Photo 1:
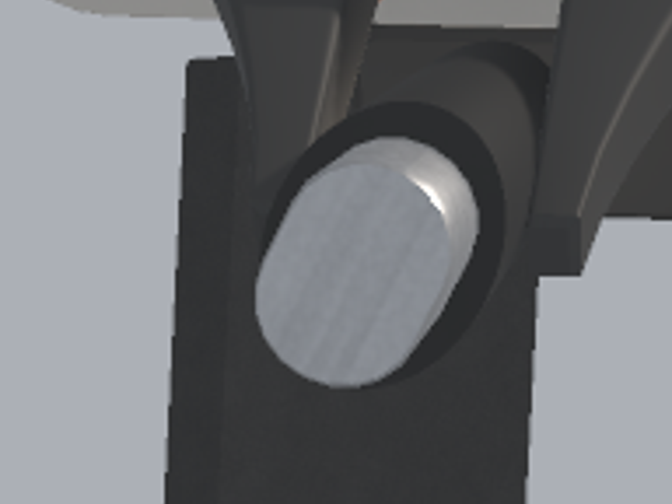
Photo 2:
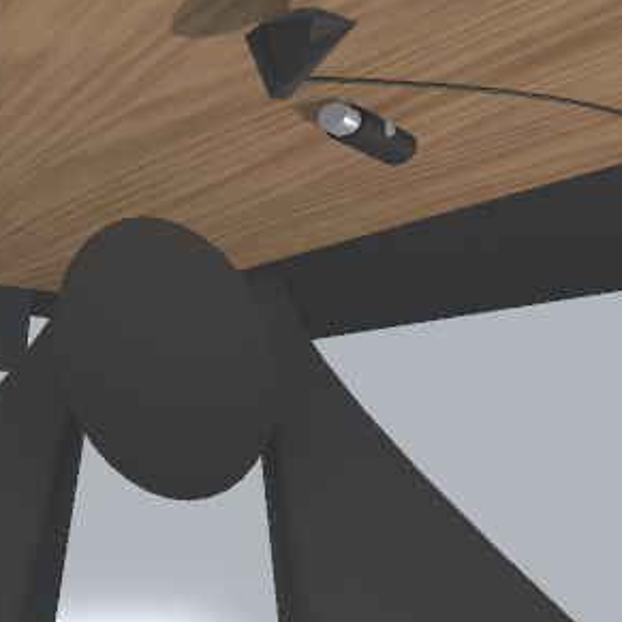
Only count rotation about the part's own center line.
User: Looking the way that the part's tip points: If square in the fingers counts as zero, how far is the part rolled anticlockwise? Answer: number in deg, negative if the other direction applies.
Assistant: +26
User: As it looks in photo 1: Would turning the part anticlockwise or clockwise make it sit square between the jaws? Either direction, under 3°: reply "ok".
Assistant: anticlockwise
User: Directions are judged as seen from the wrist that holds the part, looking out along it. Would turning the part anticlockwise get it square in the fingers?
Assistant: no
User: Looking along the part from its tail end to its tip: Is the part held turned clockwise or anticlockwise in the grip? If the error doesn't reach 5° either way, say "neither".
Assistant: anticlockwise
